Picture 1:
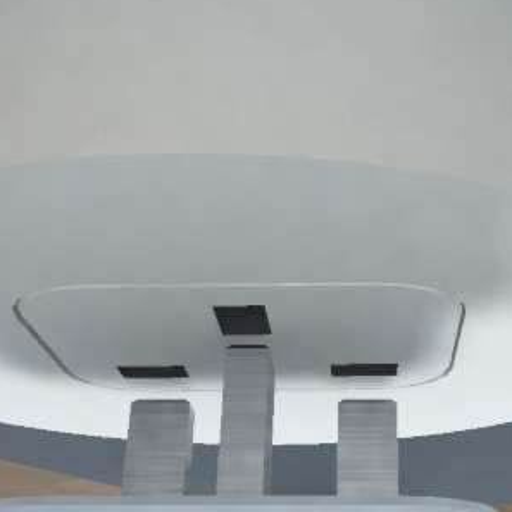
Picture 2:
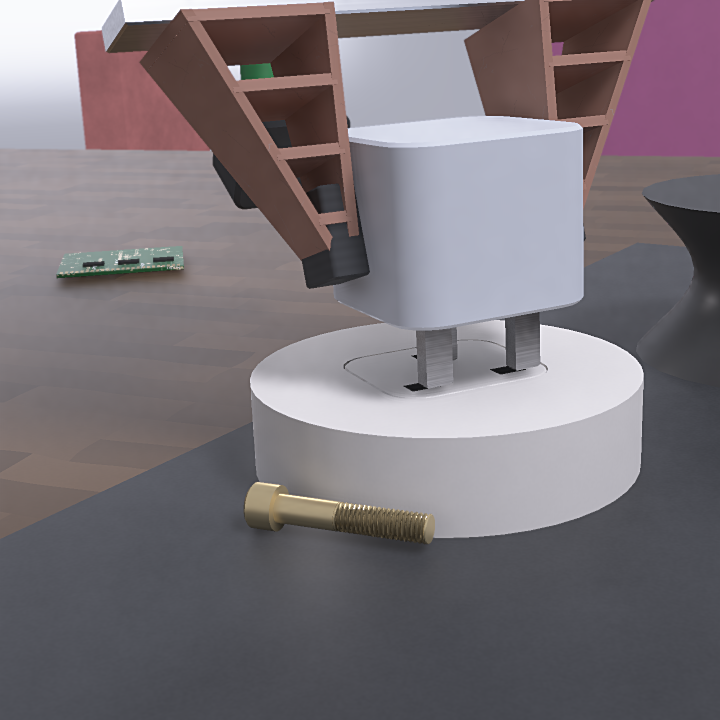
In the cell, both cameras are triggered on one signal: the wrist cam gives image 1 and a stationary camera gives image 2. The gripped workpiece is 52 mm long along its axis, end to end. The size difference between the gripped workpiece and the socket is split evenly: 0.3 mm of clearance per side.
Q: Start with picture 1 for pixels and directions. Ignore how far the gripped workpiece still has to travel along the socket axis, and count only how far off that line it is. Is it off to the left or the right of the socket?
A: right
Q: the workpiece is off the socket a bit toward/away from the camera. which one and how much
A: away, 5.6 mm
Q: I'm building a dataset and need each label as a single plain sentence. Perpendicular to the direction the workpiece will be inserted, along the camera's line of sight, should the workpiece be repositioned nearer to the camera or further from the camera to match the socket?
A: It should be repositioned nearer to the camera.
